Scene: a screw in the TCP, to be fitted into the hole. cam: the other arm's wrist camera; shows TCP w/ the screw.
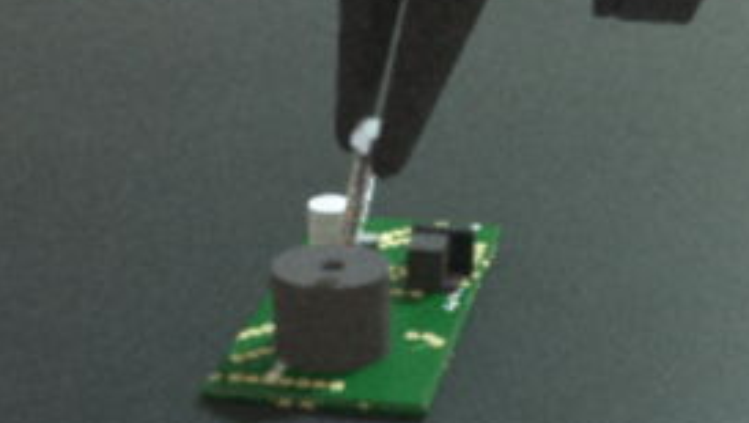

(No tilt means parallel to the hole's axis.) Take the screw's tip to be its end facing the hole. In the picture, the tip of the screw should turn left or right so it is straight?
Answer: right

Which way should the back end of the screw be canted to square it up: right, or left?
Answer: It should be canted left.

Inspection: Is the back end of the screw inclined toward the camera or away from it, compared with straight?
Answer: The back end is inclined 16° toward the camera.

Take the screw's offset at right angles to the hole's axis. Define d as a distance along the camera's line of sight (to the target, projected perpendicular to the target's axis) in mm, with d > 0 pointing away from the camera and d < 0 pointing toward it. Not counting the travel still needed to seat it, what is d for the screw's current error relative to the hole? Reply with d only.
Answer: -3.0

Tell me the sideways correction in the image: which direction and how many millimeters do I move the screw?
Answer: Left, 2.2 mm

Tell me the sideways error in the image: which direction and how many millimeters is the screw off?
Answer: Right, 2.2 mm

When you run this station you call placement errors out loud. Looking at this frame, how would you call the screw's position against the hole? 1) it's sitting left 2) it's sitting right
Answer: 2
